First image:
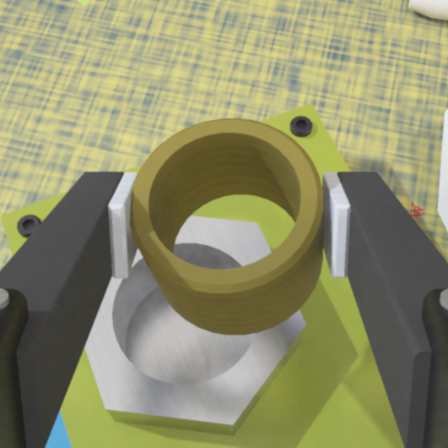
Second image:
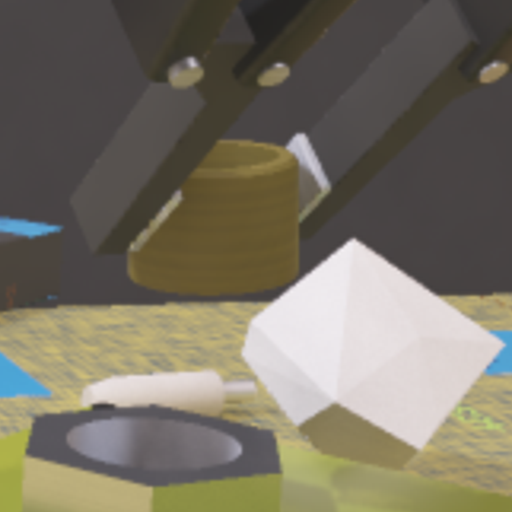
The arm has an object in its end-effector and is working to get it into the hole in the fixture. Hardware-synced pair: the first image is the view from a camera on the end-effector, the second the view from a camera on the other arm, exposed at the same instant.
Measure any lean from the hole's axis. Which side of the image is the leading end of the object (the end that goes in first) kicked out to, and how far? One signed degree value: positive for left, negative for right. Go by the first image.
-6°
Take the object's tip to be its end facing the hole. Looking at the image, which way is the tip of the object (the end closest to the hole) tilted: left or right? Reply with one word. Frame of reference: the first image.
right
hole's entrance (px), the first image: [186, 310]
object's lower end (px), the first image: [237, 252]
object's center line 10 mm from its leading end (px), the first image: [231, 226]
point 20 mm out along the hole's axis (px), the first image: [178, 272]
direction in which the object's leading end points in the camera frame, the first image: [0.10, 0.46, 0.88]
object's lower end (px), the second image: [213, 272]
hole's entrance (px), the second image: [153, 442]
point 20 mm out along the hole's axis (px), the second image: [161, 324]
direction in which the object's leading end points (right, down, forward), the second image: [0.03, 0.96, 0.29]
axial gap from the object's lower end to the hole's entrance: 28 mm
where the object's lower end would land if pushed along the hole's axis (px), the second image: [201, 434]
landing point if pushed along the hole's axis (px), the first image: [238, 308]
